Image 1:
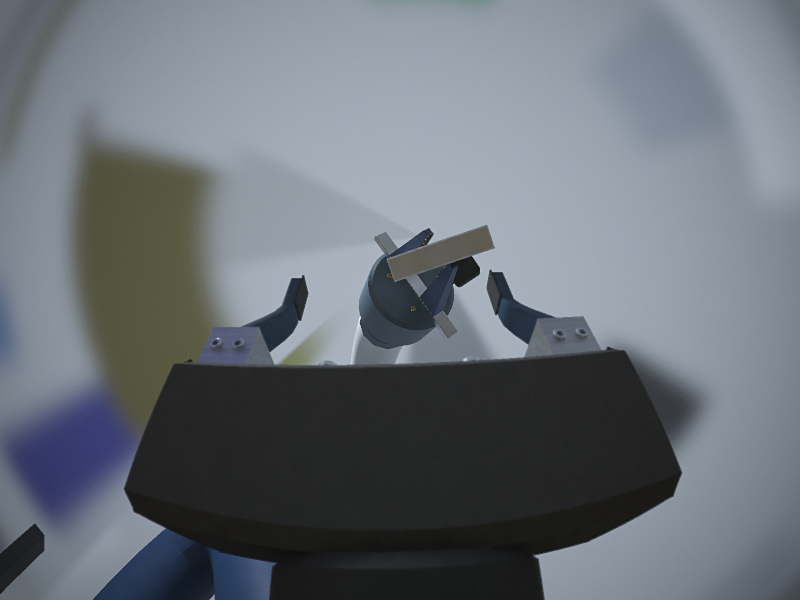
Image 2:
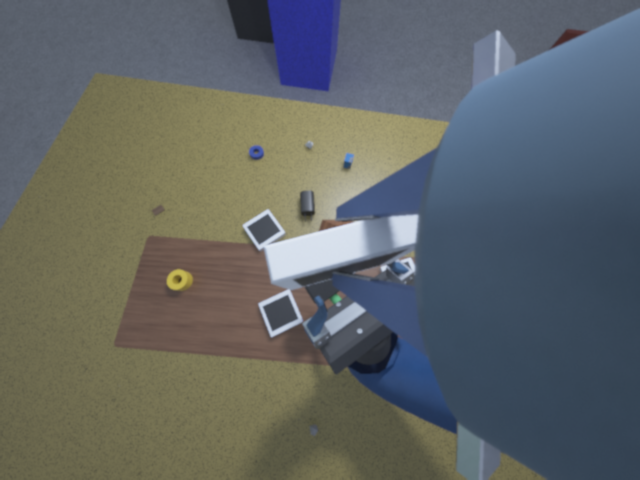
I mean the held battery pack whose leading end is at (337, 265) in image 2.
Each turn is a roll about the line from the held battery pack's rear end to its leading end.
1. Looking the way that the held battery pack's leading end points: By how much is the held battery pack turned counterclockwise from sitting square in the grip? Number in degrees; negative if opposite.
+18.2
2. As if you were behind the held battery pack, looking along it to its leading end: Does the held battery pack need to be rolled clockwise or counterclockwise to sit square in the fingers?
clockwise
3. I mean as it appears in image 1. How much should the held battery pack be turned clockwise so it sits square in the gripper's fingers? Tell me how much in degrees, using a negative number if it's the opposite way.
-18.2
